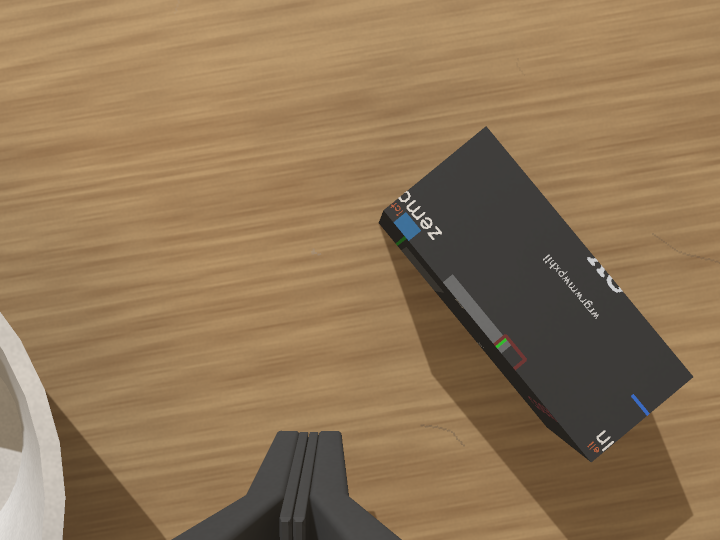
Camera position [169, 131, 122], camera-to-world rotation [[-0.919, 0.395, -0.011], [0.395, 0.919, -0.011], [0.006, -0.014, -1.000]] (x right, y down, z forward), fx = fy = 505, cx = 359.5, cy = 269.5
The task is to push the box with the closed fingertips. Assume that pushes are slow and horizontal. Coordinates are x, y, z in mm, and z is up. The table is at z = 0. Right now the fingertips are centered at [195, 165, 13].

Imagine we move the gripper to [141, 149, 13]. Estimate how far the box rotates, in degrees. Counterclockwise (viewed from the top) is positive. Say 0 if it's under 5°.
0

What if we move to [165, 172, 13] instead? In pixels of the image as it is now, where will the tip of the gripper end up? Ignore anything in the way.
[445, 445]
